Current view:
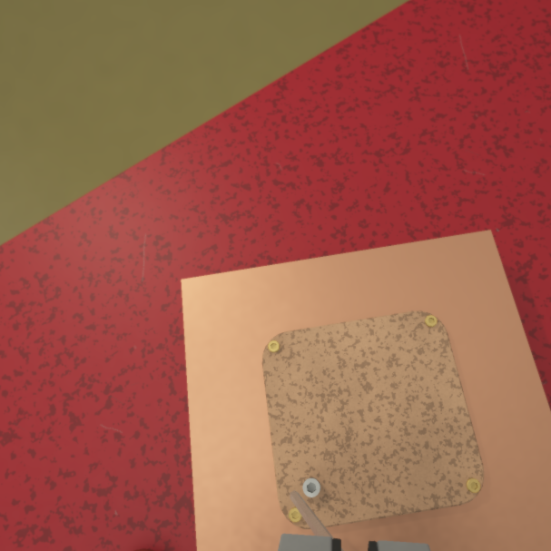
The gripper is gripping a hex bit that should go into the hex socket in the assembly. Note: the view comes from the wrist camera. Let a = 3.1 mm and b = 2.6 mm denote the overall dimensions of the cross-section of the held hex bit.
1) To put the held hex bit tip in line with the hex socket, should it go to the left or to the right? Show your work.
Tip at x=294, y=495, hex socket at x=311, y=487
Gap along the axis ≈ 11.7 mm
Pushed straight in, it lands at x=296, y=491
Its miss has a component of 14.9 px to the left
Scale that way ≈ 2.93 px/mm
Offset = 14.9 / 2.93 = 5.1 mm
So: right

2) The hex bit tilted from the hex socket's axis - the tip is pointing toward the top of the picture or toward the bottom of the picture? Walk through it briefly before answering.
Tip at x=294, y=495
30 mm back along its center line: x=313, y=522
If it were straight, that would be at x=285, y=507
The difference has a component of 14.8 px toward the bottom of the picture
At about 4.41 px/mm, that's 14.8 / 4.41 = 3.4 mm
Its tail end leans asin(3.4 / 30) = 7° that way, so its tip points toward the top of the picture
So: up

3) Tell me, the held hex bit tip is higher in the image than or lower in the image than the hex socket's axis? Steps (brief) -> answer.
Tip at x=294, y=495, hex socket at x=311, y=487
Gap along the axis ≈ 11.7 mm
Pushed straight in, it lands at x=296, y=491
Its miss has a component of 4.1 px toward the bottom of the picture
Scale that way ≈ 3.24 px/mm
Offset = 4.1 / 3.24 = 1.3 mm
So: lower

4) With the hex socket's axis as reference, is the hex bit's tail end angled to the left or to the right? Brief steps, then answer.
Tip at x=294, y=495
30 mm back along its center line: x=313, y=522
If it were straight, that would be at x=285, y=507
The difference has a component of 28.0 px to the right
At about 3.93 px/mm, that's 28.0 / 3.93 = 7.1 mm
Its tail end leans asin(7.1 / 30) = 14° that way, so its tip points to the left
So: right

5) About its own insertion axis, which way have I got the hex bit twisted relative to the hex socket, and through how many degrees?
Clockwise, through 12 degrees.

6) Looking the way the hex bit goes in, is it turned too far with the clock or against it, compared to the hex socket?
With it

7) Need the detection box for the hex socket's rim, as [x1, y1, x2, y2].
[306, 482, 316, 493]

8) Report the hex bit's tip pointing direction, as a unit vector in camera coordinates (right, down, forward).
[-0.19, 0.24, 0.95]
